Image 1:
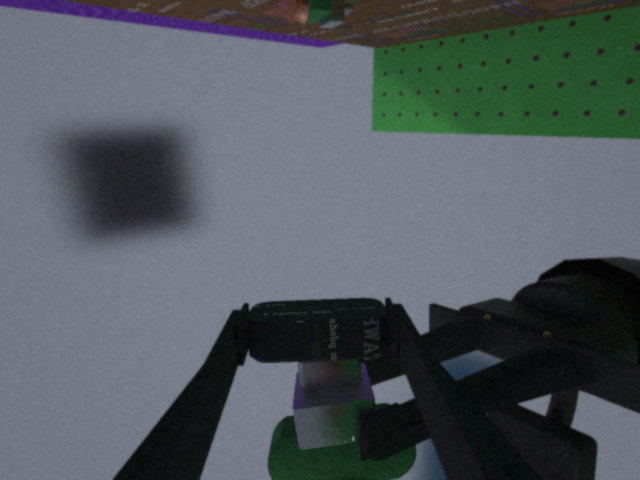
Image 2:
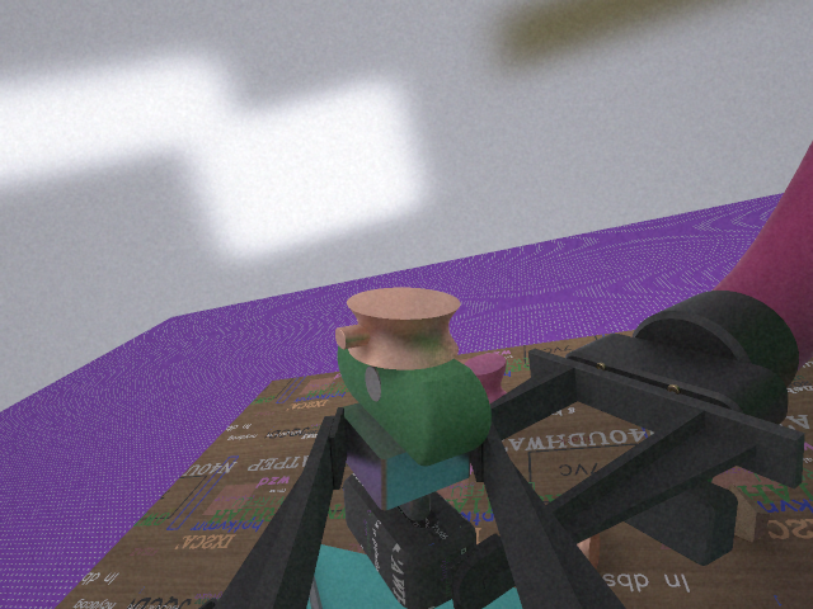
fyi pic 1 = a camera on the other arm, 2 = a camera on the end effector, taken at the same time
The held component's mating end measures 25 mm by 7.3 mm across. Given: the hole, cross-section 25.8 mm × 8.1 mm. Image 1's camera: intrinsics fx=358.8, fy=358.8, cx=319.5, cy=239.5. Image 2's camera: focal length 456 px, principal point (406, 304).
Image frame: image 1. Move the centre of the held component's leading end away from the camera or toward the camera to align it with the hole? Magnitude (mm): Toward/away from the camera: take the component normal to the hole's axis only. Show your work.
Image 1: leading end at (328, 356), hole at (323, 349)
Image 2: leading end at (403, 495), hole at (409, 501)
Let g be the gap along the axis, d the offset away from image 1's camera, and s the offset to the right in image 1
s ≈ 1.6 mm
In image 1 it looks 2.7 mm out along the axis: 0.92 g - 0.4 d = 2.7
In image 2 it looks -2.0 mm across the axis (right is positive): -0.88 d + 0.48 s = -2.0
Solving: g = 4.3 mm, d = 3.1 mm
So: 3.1 mm toward

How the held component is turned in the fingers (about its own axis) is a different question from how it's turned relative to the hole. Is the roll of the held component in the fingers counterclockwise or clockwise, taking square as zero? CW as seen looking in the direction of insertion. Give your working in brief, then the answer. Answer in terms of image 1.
Across its leading end, its midline runs from (298, 361) to (357, 352)
Square in the fingers, that would run from (301, 367) to (352, 347)
So it's rolled about 28° counterclockwise
So: counterclockwise

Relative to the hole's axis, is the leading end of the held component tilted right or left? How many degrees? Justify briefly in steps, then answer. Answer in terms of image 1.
Leading end at (328, 356)
50 mm back along its center line: (344, 472)
If it were straight, that would be at (332, 473)
The difference has a component of 12.5 px right
At about 2.44 px/mm, that's 12.5 / 2.44 = 5.1 mm
Its rear end leans asin(5.1 / 50) = 6° that way, so its leading end points left
So: 6 degrees left
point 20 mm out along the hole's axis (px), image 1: (325, 399)
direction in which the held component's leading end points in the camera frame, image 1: [-0.14, -0.98, -0.11]
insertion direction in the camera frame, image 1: [-0.04, -0.99, -0.11]
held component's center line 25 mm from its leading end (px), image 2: (403, 423)
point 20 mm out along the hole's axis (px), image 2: (406, 443)
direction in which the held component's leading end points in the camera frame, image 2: [0.00, 0.96, 0.28]
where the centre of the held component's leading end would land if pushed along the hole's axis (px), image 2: (403, 507)
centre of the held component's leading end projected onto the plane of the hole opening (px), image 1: (327, 346)

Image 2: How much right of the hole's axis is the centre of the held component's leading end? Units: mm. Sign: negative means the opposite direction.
-2.0
